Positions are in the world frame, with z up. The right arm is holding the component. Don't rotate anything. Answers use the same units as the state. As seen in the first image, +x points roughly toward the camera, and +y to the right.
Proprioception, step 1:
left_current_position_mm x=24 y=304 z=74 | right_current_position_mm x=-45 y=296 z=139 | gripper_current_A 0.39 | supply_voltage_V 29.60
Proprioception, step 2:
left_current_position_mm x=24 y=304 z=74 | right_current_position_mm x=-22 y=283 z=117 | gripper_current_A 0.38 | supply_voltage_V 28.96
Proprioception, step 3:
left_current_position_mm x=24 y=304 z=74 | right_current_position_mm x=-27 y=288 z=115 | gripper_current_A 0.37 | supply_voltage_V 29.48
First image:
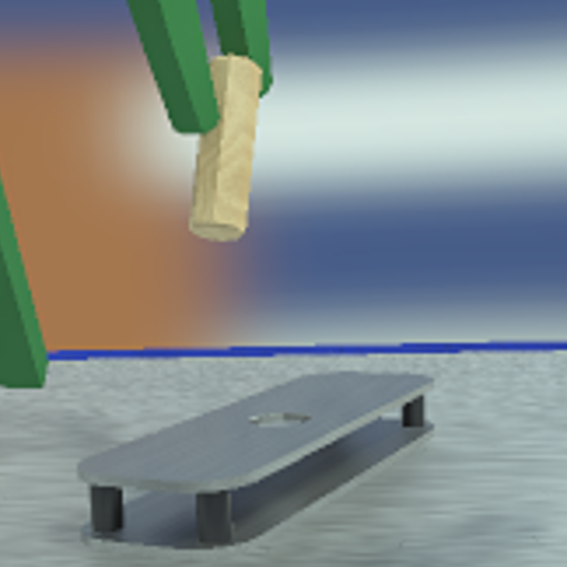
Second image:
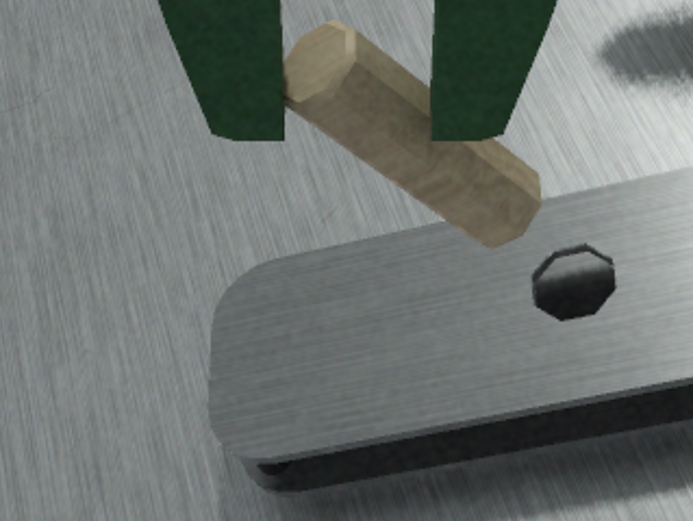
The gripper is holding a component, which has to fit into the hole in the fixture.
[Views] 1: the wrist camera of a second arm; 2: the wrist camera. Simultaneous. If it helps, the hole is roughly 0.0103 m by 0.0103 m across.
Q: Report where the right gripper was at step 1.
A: x=-45 y=296 z=139
